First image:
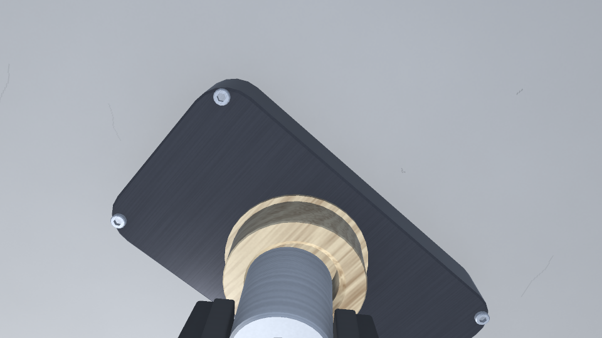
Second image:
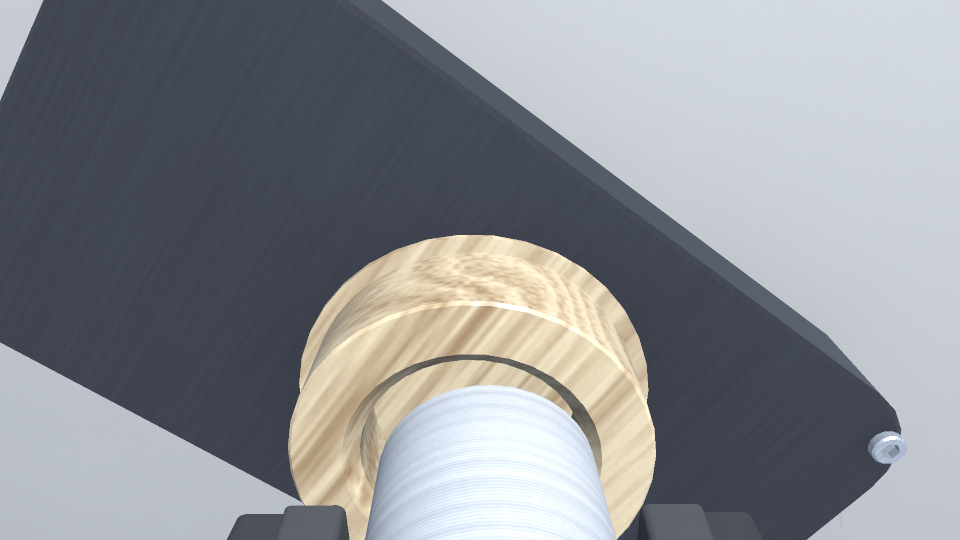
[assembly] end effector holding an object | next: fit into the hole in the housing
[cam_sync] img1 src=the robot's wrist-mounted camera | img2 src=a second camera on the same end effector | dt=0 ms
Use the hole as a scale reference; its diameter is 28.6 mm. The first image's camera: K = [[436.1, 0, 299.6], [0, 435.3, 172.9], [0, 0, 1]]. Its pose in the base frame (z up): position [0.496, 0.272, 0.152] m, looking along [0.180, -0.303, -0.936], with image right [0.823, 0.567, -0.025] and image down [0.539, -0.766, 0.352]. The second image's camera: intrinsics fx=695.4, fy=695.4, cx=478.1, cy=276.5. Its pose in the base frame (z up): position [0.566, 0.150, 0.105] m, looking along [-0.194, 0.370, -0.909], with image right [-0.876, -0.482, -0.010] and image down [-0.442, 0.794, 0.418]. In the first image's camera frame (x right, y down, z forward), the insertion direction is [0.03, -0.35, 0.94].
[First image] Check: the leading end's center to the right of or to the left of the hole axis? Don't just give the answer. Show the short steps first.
Leading end at (288, 283), hole at (294, 286)
Gap along the axis ≈ 0.9 mm
Pushed straight in, it lands at (289, 282)
Its miss has a component of 5.9 px to the left
Scale that way ≈ 3.15 px/mm
Offset = 5.9 / 3.15 = 1.9 mm
Answer: Left

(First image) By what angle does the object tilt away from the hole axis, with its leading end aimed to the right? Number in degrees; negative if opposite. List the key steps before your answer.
Leading end at (288, 283)
20 mm back along its center line: (283, 329)
If it were straight, that would be at (285, 326)
The difference has a component of 2.0 px to the left
At about 3.67 px/mm, that's 2.0 / 3.67 = 0.5 mm
Its tail end leans asin(0.5 / 20) = 1° that way, so its leading end points to the right
Answer: 1

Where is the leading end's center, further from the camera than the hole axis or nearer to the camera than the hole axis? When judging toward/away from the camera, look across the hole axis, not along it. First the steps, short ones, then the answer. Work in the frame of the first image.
The first image: leading end at (288, 283), hole at (294, 286)
The second image: leading end at (486, 479), hole at (471, 466)
Let g be the gap along the axis, d the offset away from the first image's camera, and s the offset to the right in the first image
s ≈ -1.9 mm
In the first image it looks -0.6 mm out along the axis: 0.58 g + 0.82 d + 0.01 s = -0.6
In the second image it looks 1.5 mm out along the axis: 0.64 g - 0.77 d + 0.05 s = 1.5
Solving: g = 0.9 mm, d = -1.3 mm
Answer: Nearer
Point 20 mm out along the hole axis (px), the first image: (292, 329)
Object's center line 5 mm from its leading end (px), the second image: (488, 506)
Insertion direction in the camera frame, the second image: [0.01, -0.42, 0.91]
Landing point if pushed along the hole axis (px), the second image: (486, 474)

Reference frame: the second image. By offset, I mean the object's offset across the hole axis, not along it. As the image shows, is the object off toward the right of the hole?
Yes

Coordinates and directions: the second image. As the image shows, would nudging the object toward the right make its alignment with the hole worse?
Yes
